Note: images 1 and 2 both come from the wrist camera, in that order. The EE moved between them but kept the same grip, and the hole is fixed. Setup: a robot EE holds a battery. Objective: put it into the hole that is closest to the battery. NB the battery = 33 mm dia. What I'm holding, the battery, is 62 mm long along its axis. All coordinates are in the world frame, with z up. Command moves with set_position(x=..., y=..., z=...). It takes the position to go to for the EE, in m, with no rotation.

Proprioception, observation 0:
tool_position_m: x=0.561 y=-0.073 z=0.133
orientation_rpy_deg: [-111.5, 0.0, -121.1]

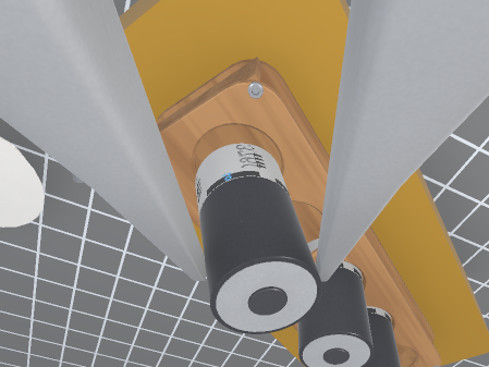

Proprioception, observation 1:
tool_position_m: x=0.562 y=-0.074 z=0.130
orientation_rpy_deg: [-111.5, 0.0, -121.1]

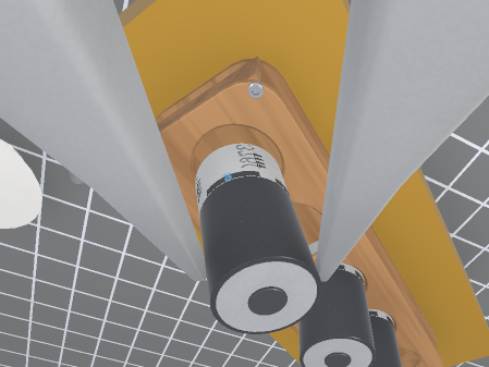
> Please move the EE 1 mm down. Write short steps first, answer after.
Now at x=0.562 y=-0.074 z=0.130
Move by x=0.000 y=0.000 z=-0.001
x: 0.562 + 0.000 = 0.562
y: -0.074 + 0.000 = -0.074
z: 0.130 - 0.001 = 0.129
Answer: set_position(x=0.562, y=-0.074, z=0.129)
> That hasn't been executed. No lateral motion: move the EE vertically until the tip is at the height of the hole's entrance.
set_position(x=0.562, y=-0.074, z=0.124)
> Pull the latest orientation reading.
[-111.5, 0.0, -121.1]
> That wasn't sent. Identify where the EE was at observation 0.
x=0.561 y=-0.073 z=0.133
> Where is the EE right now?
x=0.562 y=-0.074 z=0.130
